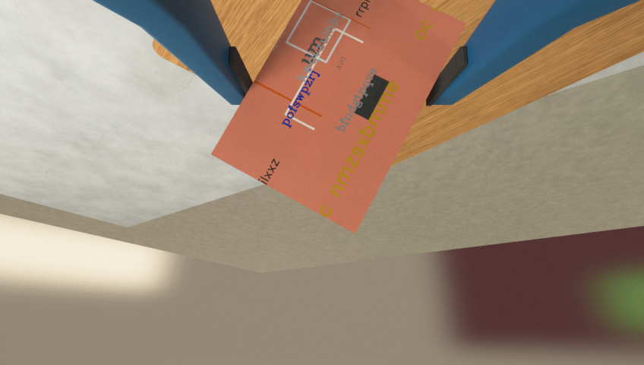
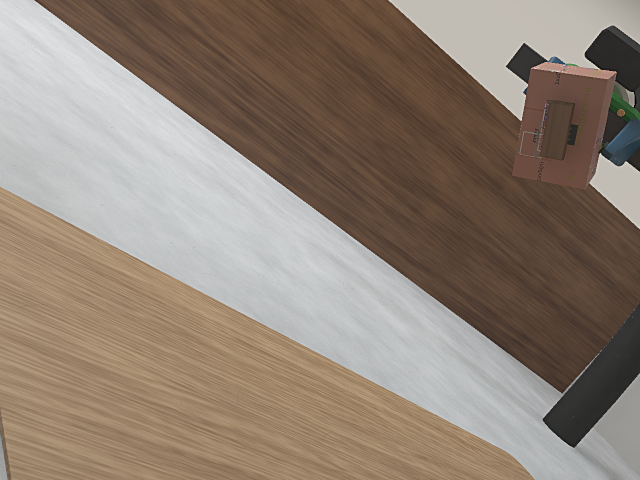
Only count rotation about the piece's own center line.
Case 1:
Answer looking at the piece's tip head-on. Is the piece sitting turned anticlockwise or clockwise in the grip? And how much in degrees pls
anticlockwise, 29 degrees
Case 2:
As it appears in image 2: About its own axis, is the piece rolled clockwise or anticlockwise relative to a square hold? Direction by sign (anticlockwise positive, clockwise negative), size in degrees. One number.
+29
